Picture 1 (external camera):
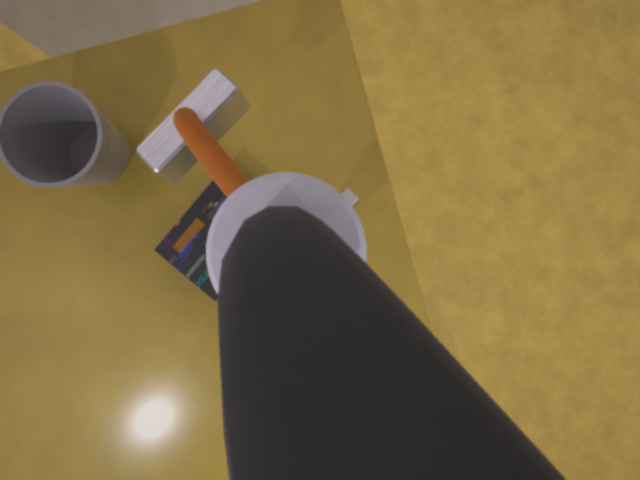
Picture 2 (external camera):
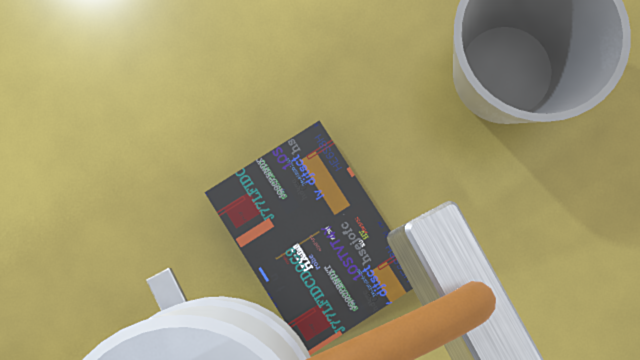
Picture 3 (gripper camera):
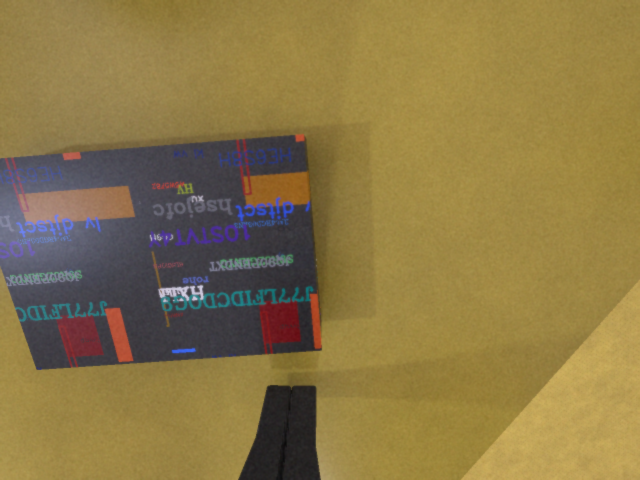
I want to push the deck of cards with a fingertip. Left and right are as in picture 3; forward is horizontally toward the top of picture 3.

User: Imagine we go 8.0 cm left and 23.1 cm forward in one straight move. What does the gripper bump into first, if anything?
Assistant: The deck of cards
